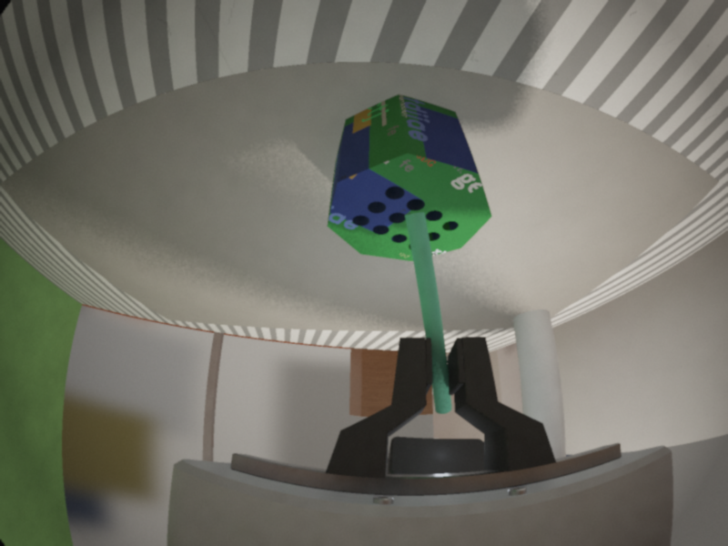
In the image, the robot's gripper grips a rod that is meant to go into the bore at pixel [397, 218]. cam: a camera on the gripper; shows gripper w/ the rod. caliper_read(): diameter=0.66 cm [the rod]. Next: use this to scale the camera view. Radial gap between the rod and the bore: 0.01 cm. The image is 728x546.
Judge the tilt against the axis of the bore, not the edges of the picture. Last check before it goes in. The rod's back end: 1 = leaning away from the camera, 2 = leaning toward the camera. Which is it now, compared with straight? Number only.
1
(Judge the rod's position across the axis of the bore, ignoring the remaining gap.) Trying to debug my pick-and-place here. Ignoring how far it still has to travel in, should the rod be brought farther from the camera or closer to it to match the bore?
Farther
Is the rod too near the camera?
Yes
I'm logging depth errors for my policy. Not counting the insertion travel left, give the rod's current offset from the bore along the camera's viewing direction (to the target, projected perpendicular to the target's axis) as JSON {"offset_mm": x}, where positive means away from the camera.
{"offset_mm": -12.1}
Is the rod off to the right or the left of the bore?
It's off to the right.
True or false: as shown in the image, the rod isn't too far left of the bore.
True
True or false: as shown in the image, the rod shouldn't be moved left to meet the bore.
False
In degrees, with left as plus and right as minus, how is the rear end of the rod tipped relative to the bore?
-6.2°
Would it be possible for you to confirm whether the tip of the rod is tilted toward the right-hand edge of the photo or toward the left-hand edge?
It is tilted toward the left-hand edge.
